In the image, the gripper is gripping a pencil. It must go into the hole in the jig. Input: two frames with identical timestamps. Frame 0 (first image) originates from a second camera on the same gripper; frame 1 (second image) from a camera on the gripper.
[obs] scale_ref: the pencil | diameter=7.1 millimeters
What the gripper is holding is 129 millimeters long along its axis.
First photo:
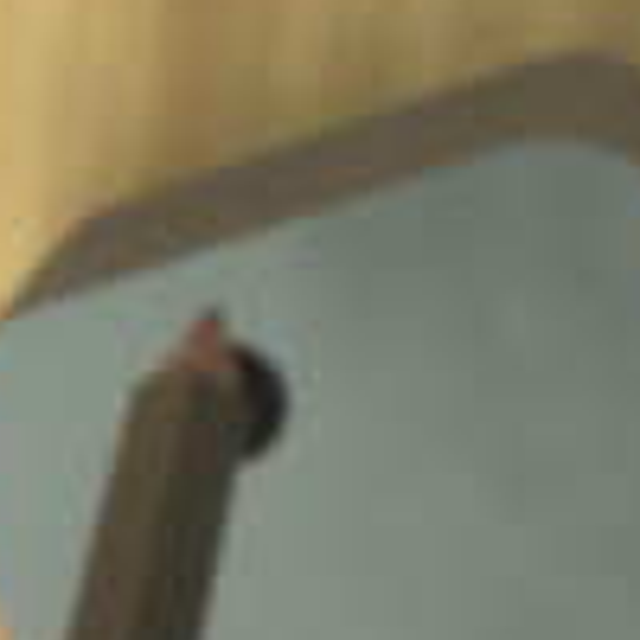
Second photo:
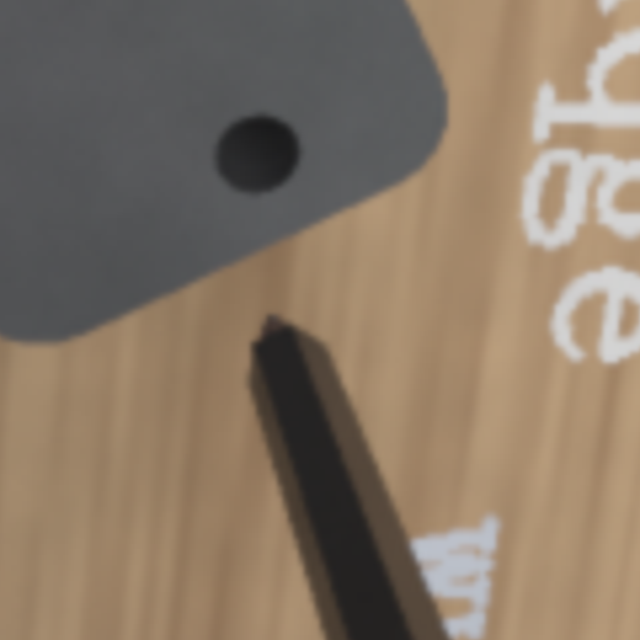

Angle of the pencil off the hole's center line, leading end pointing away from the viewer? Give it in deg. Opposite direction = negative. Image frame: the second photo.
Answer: 13

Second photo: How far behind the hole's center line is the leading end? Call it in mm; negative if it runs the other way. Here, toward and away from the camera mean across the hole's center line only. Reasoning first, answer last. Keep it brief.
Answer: The second photo: leading end at (270, 317), hole at (257, 154)
The first photo: leading end at (214, 307), hole at (224, 403)
Let g be the gap along the axis, d the offset away from the second photo's camera, and s the offset to the right in the second photo
s ≈ -2.8 mm
In the second photo it looks 13.9 mm out along the axis: 0.45 g + 0.89 d + 0.01 s = 13.9
In the first photo it looks -4.6 mm out along the axis: 0.27 g - 0.77 d + 0.57 s = -4.6
Solving: g = 13.7 mm, d = 8.7 mm
So: 8.7
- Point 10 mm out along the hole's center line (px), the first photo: (203, 445)
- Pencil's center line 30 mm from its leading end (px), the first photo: (150, 574)
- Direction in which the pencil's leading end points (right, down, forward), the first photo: [0.20, -0.38, 0.90]
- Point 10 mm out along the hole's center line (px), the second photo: (272, 204)
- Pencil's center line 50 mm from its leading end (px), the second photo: (344, 523)
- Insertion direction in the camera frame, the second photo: [-0.23, -0.30, 0.93]
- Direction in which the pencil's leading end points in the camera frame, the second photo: [-0.20, -0.07, 0.98]
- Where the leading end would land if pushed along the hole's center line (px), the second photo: (250, 244)
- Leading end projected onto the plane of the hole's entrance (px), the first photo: (243, 258)
